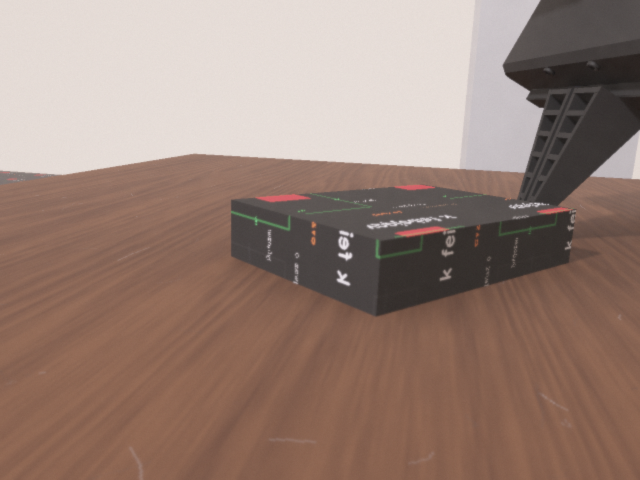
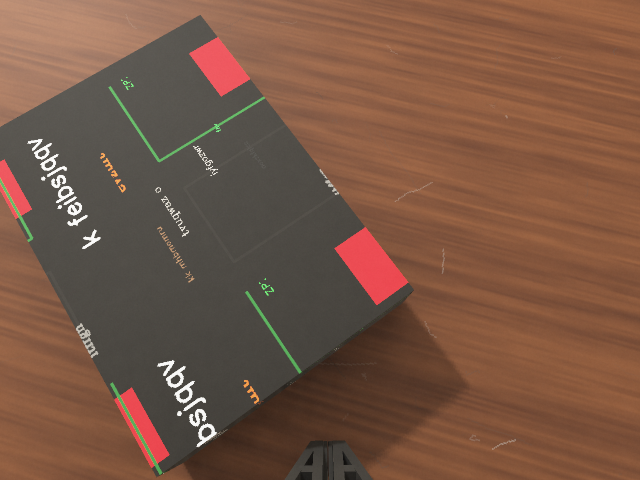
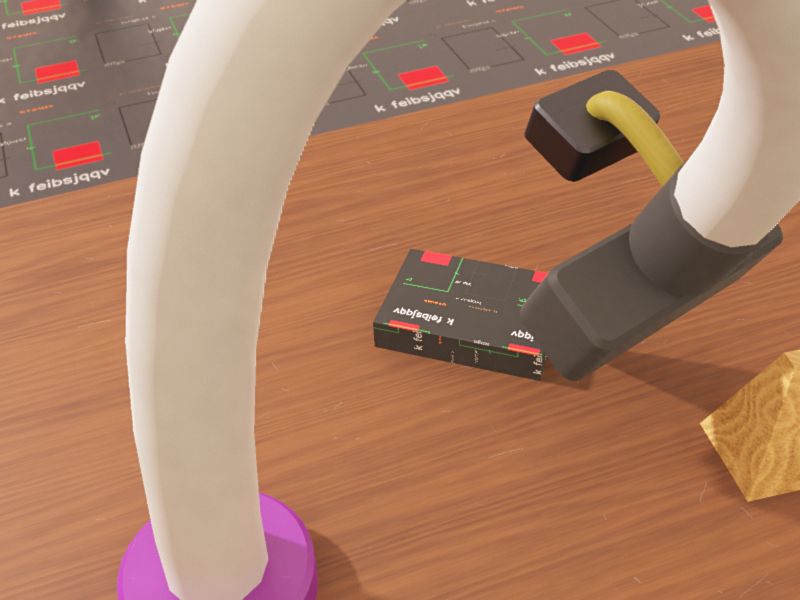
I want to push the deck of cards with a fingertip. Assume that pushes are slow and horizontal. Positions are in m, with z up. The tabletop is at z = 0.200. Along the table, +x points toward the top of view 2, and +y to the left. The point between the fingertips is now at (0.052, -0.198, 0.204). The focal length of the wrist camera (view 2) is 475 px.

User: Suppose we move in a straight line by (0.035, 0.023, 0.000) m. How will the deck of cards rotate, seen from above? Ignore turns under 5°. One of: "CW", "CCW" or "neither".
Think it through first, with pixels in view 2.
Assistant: The push goes from (327, 448) to (241, 307).
In view 2, it goes mostly up.
The center of mass is at (192, 224). Projected to the push's height, it's at (197, 231).
The push's line passes through the center of mass.
Pushing up, through the center of mass, slides it with almost no turn.
Answer: neither

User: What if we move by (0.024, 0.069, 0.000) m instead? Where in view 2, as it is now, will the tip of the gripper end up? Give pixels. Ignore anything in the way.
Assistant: (64, 349)
